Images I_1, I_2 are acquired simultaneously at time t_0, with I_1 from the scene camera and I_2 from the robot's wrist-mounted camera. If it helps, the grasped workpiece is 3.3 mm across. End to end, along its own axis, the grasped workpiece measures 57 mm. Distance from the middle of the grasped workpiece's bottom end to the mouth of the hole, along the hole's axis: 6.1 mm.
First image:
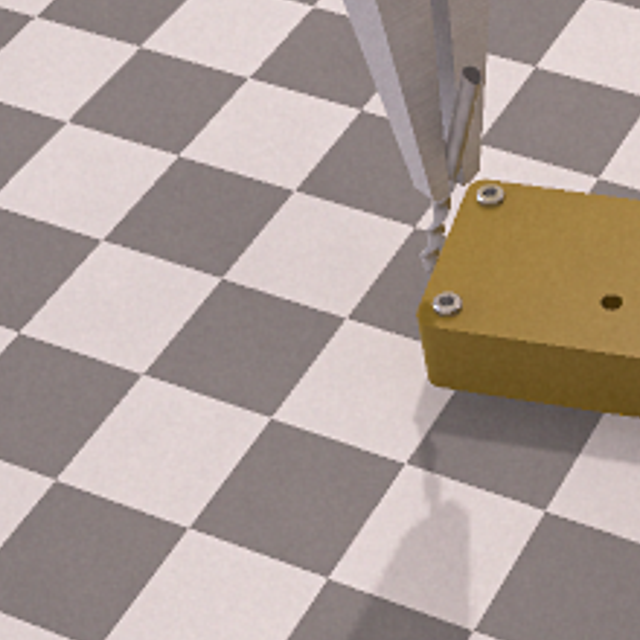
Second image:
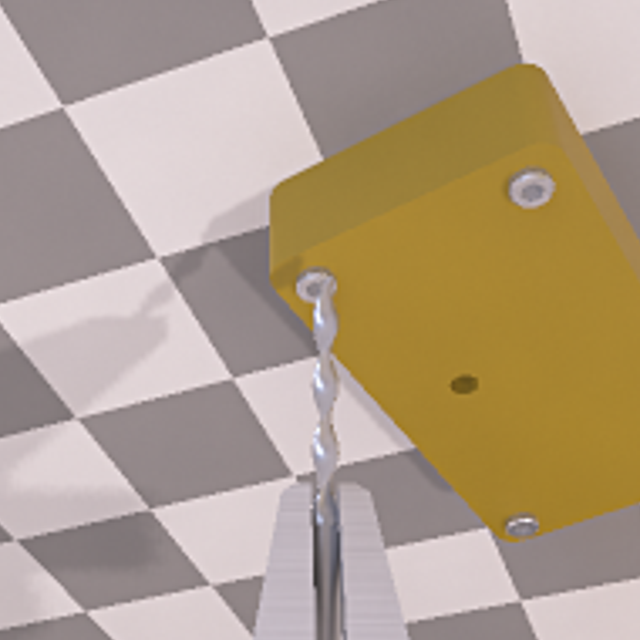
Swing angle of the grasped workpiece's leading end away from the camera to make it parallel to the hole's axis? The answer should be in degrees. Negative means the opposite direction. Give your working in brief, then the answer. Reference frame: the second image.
If it were straight, the grasped workpiece would be seen about 44° from end-on
It's seen about 67° from end-on
Its rear end leans 67 - 44 = 23° away from the camera, so its leading end points toward the camera
So: +23
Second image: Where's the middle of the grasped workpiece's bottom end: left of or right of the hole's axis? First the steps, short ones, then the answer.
Leading end at (326, 281), hole at (464, 385)
Gap along the axis ≈ 6.1 mm
Pushed straight in, it lands at (324, 248)
Its miss has a component of 126.5 px left
Scale that way ≈ 7.28 px/mm
Offset = 126.5 / 7.28 = 17.4 mm
So: left
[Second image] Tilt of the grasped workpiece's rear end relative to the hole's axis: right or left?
left
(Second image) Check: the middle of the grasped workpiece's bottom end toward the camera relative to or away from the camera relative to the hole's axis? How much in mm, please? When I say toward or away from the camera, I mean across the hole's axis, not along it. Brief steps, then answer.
The second image: leading end at (326, 281), hole at (464, 385)
The first image: leading end at (427, 264), hole at (611, 302)
Let g be the gap along the axis, d the offset away from the second image's camera, and s the offset to the right in the second image
s ≈ -17.4 mm
In the second image it looks -15.2 mm out along the axis: 0.76 g + 0.65 d + 0.04 s = -15.2
In the first image it looks 8.0 mm out along the axis: 0.72 g - 0.44 d + 0.54 s = 8.0
Solving: g = 6.1 mm, d = -29.5 mm
So: toward, 29.5 mm
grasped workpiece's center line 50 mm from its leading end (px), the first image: (465, 102)
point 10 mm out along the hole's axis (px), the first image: (610, 262)
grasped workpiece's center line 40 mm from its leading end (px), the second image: (325, 598)
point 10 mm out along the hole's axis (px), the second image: (471, 438)
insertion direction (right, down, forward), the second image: [0.00, -0.76, 0.65]
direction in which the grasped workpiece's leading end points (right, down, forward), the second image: [0.02, -0.95, 0.31]
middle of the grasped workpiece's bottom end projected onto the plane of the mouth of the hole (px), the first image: (431, 289)
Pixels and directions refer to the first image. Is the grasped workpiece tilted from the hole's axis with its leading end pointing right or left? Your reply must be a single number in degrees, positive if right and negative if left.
-13
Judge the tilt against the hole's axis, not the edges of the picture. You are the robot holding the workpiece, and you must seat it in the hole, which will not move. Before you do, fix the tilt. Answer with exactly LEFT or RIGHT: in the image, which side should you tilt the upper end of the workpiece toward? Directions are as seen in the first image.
LEFT
